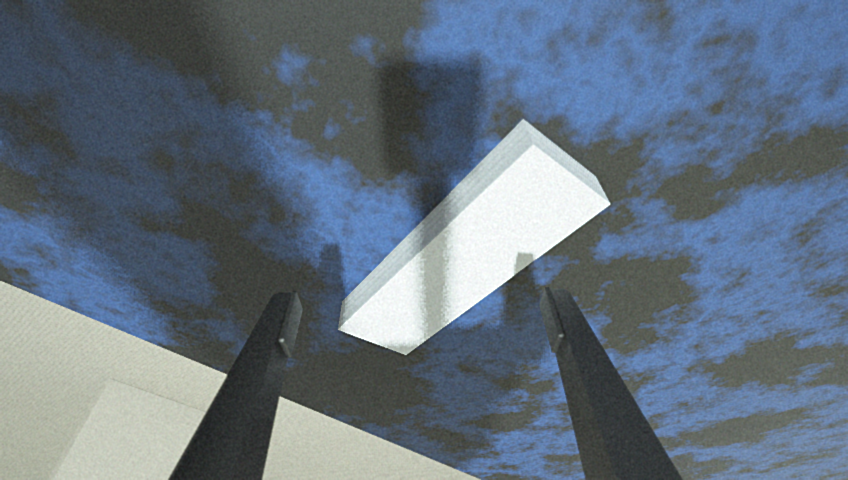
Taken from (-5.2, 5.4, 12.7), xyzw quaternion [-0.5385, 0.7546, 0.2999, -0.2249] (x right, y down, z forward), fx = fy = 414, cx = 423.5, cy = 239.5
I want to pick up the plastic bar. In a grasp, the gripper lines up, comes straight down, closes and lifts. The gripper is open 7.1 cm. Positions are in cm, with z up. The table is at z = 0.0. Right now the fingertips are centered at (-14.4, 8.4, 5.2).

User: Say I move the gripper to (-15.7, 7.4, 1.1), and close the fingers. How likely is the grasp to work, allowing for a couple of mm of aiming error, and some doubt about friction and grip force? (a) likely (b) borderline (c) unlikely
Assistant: c

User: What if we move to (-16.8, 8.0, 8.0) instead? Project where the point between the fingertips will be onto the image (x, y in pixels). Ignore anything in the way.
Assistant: (465, 427)

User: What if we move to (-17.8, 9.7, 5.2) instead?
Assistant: (417, 361)

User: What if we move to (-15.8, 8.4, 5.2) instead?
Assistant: (435, 323)

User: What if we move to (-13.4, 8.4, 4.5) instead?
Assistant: (410, 261)

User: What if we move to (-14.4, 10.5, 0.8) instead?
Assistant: (368, 217)

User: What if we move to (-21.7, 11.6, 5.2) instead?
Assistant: (406, 414)
